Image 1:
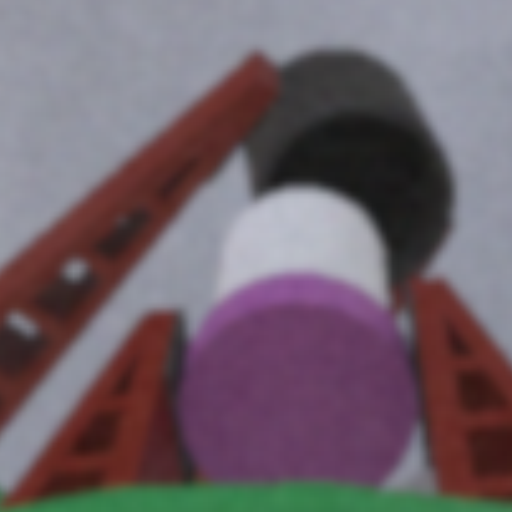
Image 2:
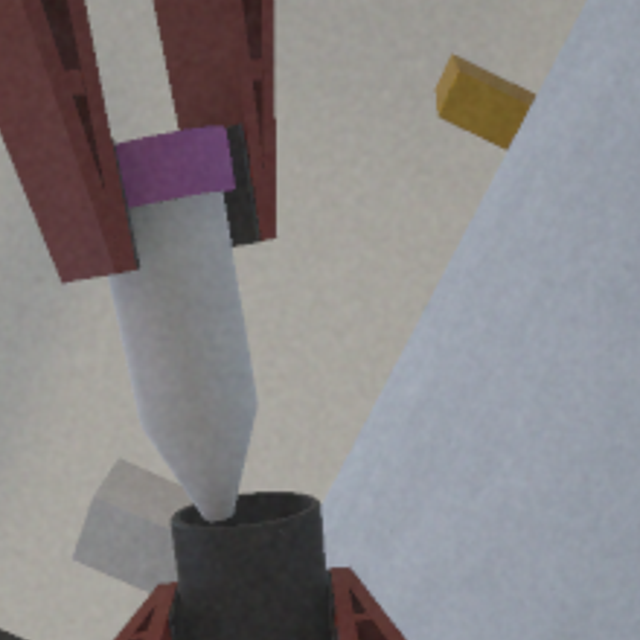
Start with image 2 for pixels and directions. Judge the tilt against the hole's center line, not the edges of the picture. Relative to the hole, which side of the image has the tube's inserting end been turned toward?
Right

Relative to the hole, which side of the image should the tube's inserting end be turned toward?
Left

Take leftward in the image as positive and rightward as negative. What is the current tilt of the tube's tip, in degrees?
-4.0°

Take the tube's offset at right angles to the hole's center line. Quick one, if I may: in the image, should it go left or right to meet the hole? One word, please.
right

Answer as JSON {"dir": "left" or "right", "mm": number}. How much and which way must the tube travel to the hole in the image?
{"dir": "right", "mm": 4.2}

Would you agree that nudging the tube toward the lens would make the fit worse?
Yes

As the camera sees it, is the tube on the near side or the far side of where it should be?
the near side

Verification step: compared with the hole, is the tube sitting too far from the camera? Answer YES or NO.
NO

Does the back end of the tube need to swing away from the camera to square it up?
Yes

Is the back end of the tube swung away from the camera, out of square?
No
